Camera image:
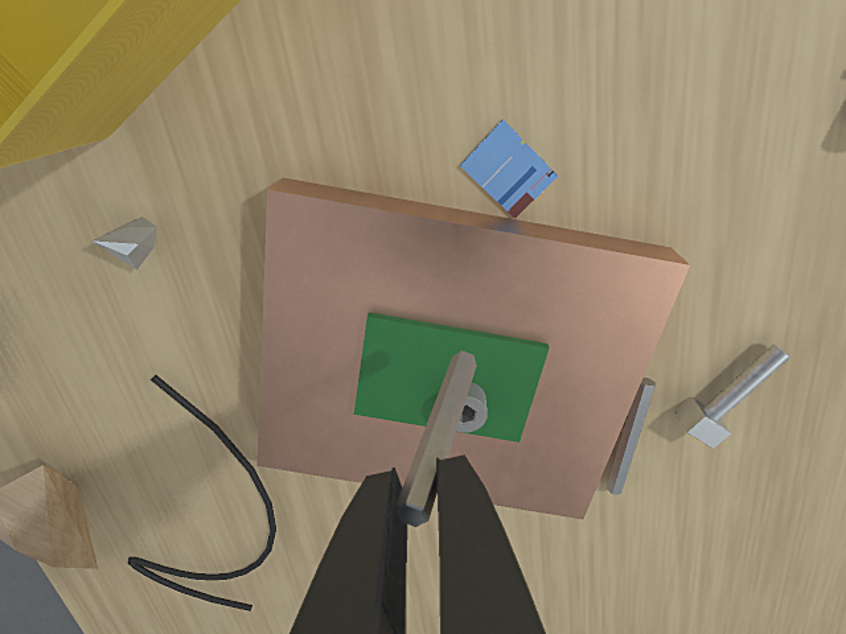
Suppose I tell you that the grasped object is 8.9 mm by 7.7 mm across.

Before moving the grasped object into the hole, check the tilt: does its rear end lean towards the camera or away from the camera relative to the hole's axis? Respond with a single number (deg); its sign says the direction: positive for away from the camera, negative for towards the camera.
3
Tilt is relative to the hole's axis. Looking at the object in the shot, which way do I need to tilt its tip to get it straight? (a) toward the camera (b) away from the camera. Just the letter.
b
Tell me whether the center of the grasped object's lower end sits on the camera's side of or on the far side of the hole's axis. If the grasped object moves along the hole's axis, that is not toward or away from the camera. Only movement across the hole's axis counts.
Camera's side
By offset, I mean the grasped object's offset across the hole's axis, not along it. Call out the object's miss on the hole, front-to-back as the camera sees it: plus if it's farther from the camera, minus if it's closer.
-43.3 mm
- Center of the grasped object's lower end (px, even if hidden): [464, 360]
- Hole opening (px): [464, 415]
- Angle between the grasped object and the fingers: 16 degrees
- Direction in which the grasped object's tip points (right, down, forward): [0.26, -0.50, 0.83]
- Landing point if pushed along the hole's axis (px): [463, 325]
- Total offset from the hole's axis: 43.3 mm
